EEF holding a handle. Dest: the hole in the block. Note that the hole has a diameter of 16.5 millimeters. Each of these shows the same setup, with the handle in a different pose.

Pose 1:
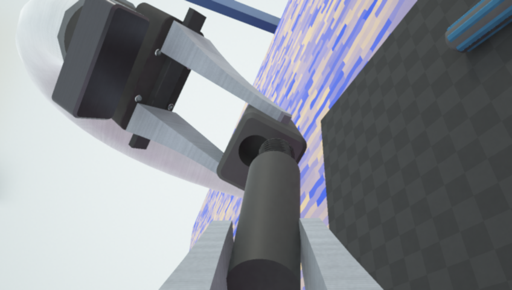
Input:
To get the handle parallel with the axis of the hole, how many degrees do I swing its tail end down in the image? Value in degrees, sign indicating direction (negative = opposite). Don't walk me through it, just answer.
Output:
-10

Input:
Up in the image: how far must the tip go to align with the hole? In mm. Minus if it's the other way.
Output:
-2

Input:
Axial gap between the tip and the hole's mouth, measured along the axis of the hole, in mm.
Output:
Unclear when looking along the axis: about 0 to 17 mm. A side view would settle it.

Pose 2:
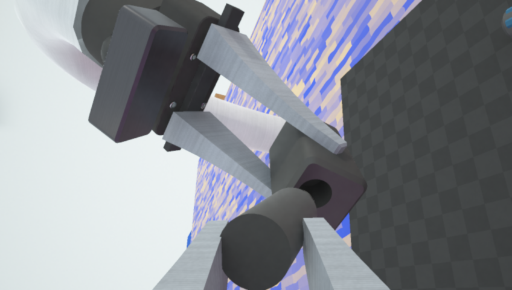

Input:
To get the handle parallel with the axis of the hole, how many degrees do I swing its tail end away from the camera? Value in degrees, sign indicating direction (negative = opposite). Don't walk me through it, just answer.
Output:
30

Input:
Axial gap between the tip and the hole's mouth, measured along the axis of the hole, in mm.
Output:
8 mm

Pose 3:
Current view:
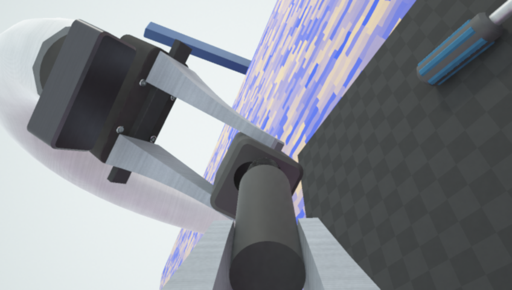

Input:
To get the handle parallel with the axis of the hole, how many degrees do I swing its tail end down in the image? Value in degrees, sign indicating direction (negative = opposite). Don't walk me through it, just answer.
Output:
-7

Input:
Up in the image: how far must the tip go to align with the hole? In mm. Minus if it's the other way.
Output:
-3

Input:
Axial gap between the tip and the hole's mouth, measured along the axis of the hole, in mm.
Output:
Unclear when looking along the axis: about 0 to 8 mm. A side view would settle it.

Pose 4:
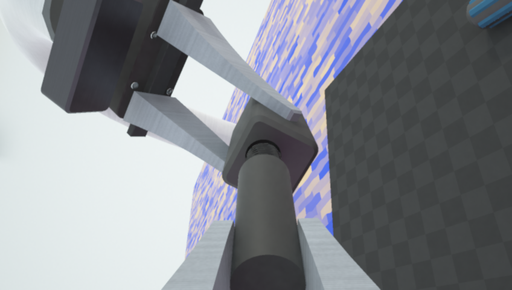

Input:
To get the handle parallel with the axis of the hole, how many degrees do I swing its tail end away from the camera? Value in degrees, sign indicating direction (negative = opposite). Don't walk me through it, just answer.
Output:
0

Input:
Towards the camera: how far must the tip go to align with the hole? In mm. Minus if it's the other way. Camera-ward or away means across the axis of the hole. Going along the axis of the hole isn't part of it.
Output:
0

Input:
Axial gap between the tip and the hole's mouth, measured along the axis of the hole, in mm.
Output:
2 mm

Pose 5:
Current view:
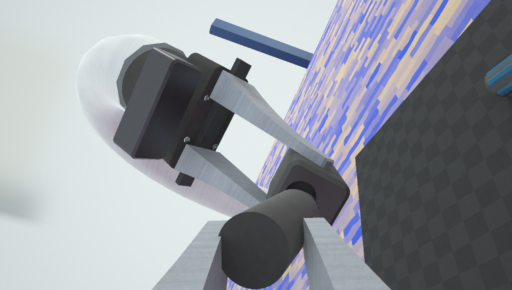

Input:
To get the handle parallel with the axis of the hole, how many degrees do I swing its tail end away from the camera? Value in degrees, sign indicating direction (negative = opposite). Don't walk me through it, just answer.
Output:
12

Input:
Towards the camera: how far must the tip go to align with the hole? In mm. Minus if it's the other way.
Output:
0

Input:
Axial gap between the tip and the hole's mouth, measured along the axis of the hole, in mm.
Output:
20 mm

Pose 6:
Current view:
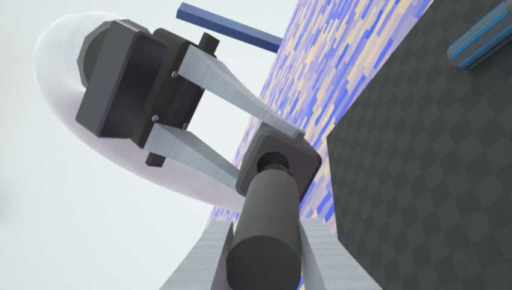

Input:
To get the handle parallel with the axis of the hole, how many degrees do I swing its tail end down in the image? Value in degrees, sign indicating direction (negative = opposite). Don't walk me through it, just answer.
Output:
0

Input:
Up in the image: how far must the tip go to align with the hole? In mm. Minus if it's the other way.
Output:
2

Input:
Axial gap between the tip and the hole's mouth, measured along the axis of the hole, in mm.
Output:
Unclear when looking along the axis: about 4 to 22 mm. A side view would settle it.

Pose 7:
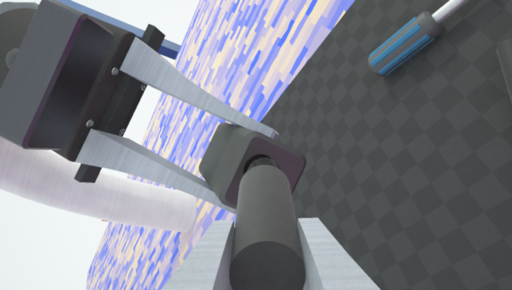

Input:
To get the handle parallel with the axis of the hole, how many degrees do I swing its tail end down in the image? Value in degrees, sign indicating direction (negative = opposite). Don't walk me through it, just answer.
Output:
-4

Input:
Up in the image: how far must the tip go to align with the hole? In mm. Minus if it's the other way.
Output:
0

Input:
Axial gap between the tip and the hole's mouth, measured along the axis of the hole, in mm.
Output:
6 mm

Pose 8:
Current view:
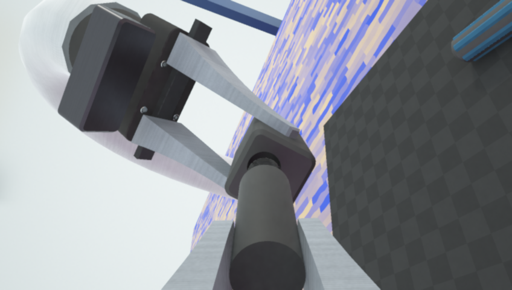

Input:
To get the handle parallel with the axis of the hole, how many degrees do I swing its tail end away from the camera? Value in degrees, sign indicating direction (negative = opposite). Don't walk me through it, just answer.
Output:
0

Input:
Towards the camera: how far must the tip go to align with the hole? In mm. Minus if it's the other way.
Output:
0

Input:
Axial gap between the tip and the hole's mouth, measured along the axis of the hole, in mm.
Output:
10 mm
